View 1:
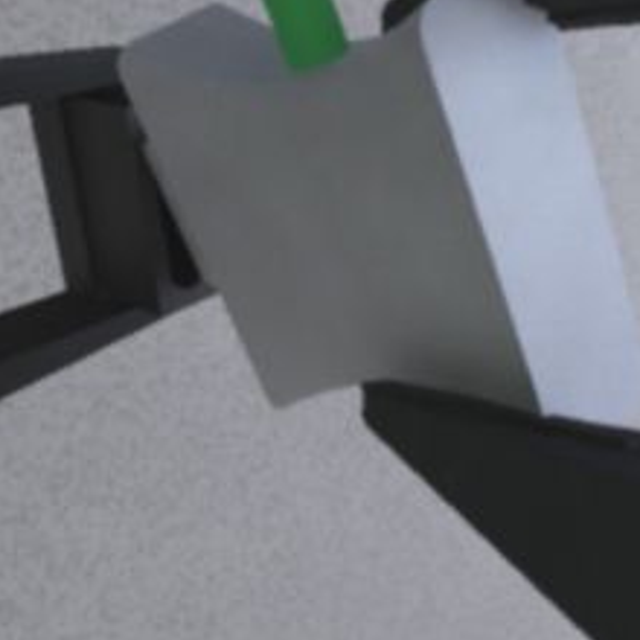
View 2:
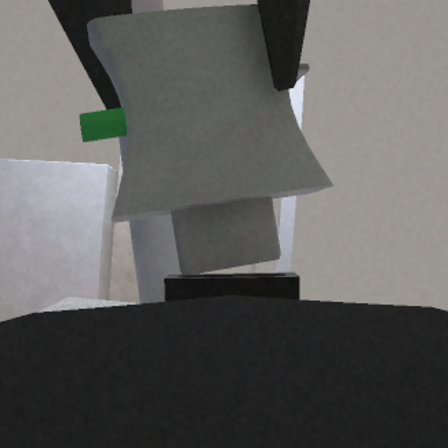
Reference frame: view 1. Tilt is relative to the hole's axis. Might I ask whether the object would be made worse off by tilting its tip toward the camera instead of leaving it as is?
No

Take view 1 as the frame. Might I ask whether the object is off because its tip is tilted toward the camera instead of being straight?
No

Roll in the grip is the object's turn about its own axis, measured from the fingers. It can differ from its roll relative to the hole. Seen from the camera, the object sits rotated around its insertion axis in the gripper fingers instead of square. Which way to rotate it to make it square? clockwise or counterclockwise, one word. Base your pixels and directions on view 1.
clockwise

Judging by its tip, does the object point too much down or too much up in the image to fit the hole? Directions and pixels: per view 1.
down

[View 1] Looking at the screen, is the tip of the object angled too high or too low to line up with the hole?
Too low

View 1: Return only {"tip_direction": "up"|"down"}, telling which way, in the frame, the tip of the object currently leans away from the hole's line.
{"tip_direction": "down"}

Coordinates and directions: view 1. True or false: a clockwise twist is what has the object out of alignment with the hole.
False
